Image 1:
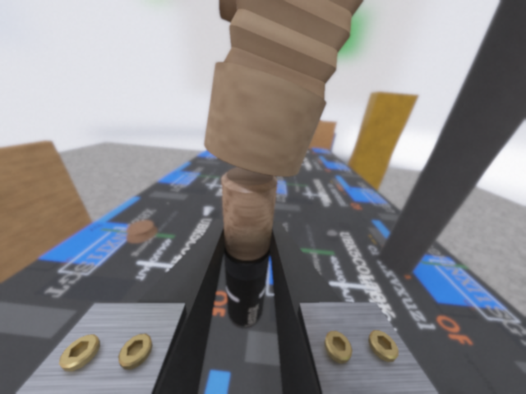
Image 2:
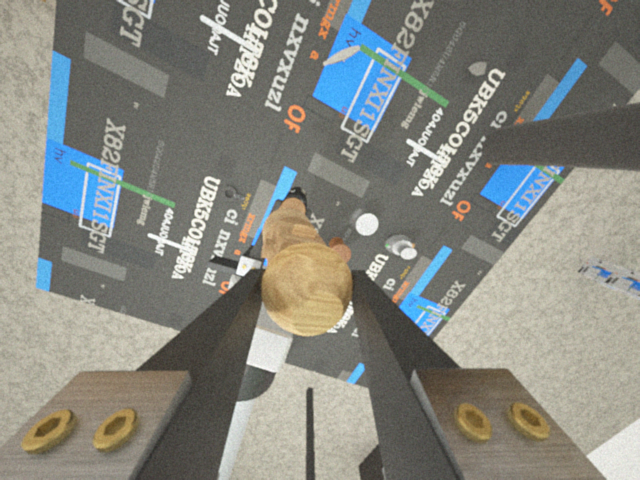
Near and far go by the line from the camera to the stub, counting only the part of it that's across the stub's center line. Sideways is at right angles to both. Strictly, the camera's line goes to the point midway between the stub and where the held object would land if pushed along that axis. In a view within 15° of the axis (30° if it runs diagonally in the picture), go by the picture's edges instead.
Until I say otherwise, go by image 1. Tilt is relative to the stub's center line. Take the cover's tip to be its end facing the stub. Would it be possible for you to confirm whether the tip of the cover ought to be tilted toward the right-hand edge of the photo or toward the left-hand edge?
It ought to be tilted toward the right-hand edge.
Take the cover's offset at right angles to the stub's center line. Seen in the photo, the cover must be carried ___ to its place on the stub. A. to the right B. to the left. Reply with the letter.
B
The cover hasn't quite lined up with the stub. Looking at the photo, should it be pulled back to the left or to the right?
It should be pulled back to the left.
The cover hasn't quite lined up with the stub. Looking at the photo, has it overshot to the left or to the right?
It has overshot to the right.
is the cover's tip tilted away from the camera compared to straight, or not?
no
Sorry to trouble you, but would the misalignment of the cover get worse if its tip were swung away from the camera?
No
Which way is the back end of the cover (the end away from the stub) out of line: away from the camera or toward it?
Away from the camera
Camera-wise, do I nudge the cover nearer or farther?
farther
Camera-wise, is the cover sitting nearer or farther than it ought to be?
nearer
